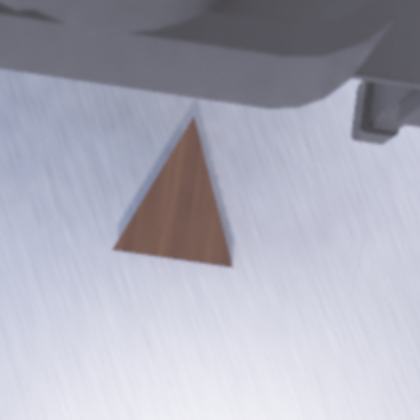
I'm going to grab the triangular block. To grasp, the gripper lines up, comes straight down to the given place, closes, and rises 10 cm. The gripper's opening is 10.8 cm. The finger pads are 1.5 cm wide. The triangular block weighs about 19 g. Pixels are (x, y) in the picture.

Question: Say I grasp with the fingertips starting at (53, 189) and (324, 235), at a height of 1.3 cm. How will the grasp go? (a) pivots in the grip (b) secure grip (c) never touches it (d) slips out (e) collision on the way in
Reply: b
